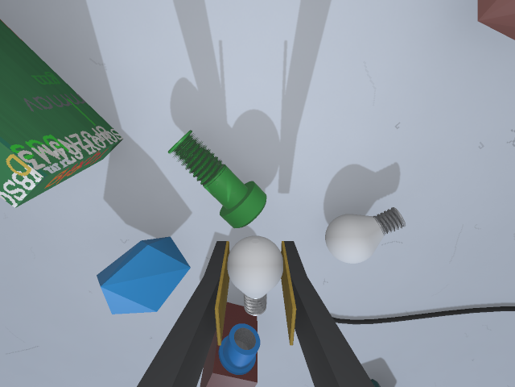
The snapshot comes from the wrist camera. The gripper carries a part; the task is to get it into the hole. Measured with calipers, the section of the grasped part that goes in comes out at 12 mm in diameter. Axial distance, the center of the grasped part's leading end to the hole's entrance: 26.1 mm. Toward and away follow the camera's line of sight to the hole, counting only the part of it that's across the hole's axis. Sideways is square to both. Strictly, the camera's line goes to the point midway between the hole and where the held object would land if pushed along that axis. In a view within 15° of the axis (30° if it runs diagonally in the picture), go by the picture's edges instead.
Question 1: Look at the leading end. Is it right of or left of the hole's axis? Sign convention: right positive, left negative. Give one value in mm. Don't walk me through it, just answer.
-2.7
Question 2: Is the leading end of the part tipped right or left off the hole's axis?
right
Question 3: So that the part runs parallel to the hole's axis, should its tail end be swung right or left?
right
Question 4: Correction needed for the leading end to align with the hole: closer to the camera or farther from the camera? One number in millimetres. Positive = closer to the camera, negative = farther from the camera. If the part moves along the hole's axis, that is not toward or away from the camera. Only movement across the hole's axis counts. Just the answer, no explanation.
-1.7
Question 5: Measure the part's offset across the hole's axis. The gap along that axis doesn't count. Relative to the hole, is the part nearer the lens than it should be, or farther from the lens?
Nearer
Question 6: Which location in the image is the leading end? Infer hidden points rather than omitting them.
(255, 306)
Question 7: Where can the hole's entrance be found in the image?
(245, 338)
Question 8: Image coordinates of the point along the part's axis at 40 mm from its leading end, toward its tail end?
(255, 242)
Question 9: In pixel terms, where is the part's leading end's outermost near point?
(251, 315)
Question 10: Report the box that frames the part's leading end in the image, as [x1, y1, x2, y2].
[244, 298, 266, 316]
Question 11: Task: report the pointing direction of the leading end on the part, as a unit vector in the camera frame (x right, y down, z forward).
[0.00, 0.92, 0.40]
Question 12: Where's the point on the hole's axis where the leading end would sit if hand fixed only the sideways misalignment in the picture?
(260, 307)
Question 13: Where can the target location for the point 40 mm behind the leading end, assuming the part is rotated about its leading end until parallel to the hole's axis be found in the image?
(284, 247)
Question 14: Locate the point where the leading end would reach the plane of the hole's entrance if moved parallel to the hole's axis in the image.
(239, 338)
